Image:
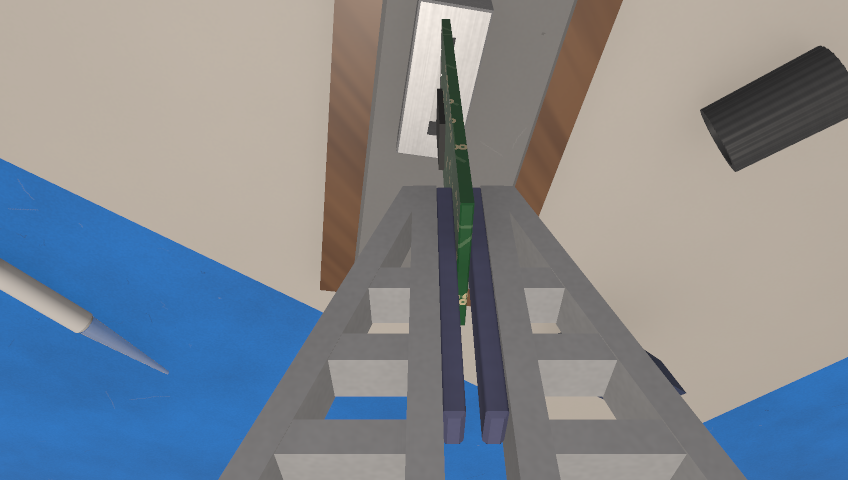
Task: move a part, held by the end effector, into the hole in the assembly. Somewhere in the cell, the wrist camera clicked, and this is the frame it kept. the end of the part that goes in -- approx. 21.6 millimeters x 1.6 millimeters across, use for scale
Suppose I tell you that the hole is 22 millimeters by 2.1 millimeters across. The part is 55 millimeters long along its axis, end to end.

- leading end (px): (444, 73)
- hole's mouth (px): (440, 89)
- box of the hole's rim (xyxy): [426, 36, 456, 135]
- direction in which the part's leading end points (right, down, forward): [-0.02, -0.67, 0.74]
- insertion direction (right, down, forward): [0.00, -0.67, 0.74]
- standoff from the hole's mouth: 0.0016 m
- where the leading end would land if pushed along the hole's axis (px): (444, 69)

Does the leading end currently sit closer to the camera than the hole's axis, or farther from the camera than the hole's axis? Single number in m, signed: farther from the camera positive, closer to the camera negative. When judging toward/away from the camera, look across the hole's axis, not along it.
-0.0041

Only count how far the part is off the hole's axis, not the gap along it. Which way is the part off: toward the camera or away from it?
Toward the camera, 4.1 mm.

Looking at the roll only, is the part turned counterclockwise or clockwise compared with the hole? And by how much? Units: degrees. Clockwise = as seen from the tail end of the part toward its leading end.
9° counterclockwise

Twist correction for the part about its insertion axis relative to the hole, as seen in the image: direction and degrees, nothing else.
clockwise 9°
